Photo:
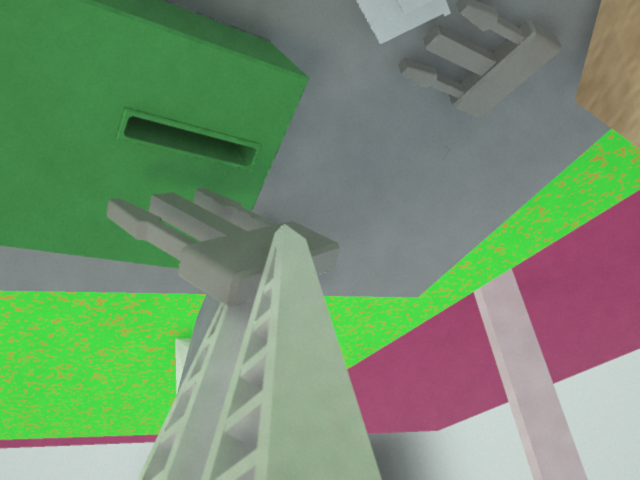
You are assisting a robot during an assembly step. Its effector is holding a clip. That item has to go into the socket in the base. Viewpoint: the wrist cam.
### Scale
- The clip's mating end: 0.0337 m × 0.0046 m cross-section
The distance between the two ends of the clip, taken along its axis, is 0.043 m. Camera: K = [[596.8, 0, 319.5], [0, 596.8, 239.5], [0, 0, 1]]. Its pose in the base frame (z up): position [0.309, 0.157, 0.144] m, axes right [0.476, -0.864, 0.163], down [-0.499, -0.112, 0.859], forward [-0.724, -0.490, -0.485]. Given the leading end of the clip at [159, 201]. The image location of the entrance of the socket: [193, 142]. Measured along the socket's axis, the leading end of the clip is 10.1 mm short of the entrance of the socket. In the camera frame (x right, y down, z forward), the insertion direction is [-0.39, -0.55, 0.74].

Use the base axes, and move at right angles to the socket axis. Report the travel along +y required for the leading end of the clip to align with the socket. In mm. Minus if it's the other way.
-7.7
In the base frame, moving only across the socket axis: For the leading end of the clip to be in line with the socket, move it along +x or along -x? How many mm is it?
11.4 mm +x
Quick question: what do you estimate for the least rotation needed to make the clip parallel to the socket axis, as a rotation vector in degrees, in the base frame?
[-25, -9, 12]
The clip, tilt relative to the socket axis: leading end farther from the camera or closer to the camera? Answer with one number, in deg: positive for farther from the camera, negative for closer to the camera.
-10
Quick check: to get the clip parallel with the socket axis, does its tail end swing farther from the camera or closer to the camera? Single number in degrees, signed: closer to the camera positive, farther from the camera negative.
10
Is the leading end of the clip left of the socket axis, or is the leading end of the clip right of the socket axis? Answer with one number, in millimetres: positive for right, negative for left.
-13.8
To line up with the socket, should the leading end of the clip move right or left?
Right
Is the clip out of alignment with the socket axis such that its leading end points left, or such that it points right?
Left
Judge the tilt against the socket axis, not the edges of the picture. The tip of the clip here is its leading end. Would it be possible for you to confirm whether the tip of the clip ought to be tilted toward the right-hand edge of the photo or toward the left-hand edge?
It ought to be tilted toward the right-hand edge.
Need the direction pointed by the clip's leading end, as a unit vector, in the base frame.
[-0.52, 0.50, -0.69]
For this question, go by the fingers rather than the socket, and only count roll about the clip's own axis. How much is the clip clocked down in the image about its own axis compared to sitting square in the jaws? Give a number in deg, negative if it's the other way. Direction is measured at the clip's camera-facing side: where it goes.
8
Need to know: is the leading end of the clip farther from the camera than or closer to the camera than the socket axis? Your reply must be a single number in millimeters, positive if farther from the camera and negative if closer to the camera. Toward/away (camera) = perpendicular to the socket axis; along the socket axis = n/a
5.9
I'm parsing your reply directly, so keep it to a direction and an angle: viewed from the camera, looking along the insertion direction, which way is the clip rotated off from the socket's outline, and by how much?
counterclockwise 5°
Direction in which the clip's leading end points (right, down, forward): [-0.79, -0.39, 0.47]
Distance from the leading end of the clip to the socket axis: 15.0 mm
